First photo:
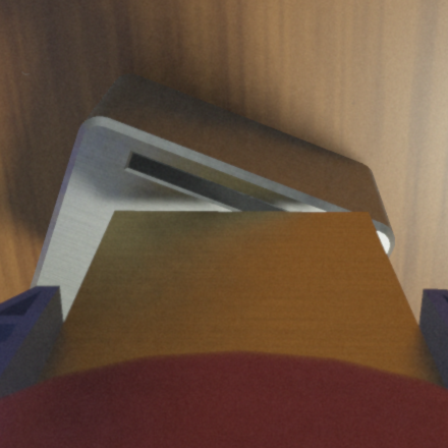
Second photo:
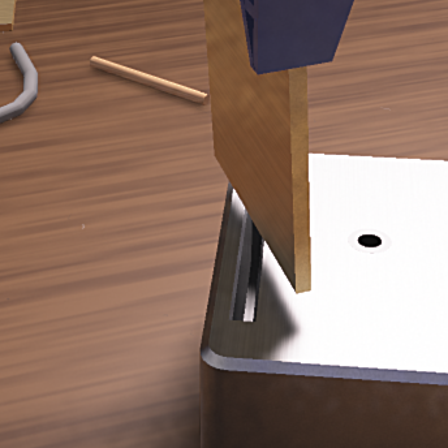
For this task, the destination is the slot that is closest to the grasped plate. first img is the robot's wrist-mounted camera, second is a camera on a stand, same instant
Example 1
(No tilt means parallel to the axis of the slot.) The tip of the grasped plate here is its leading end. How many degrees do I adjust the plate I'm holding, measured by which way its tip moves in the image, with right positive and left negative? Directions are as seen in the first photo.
2°
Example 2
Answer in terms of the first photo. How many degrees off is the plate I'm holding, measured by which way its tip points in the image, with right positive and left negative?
-2°
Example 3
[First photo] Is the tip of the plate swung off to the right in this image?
No.
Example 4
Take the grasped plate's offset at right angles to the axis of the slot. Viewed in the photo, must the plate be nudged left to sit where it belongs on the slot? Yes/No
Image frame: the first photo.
No
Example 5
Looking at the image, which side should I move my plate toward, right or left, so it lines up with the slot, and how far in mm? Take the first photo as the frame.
Right, 1.4 mm
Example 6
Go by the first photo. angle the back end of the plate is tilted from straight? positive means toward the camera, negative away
+3°
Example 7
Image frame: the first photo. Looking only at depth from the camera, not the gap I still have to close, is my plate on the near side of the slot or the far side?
It's on the far side.
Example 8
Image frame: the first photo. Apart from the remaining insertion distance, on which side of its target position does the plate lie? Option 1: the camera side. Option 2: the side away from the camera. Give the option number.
2
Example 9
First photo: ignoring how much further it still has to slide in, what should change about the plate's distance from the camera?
make it closer
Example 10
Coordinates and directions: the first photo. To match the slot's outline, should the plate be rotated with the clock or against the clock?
with
